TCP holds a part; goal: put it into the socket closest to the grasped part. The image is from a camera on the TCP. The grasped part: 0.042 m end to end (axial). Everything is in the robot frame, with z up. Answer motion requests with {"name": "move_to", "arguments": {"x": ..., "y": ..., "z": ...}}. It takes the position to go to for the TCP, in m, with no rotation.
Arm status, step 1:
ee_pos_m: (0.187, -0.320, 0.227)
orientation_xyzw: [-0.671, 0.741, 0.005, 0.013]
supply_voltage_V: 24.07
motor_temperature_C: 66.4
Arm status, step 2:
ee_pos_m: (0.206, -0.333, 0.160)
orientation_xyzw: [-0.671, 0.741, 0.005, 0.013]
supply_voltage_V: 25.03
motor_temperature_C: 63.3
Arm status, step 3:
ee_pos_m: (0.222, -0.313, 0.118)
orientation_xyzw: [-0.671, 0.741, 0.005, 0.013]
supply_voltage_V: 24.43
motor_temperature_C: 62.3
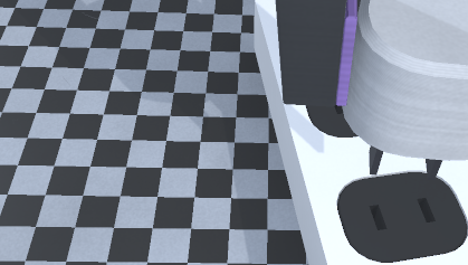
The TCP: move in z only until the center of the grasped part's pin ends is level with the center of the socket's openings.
{"name": "move_to", "arguments": {"x": 0.222, "y": -0.313, "z": 0.096}}
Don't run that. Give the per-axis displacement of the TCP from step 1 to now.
(0.035, 0.007, -0.109)
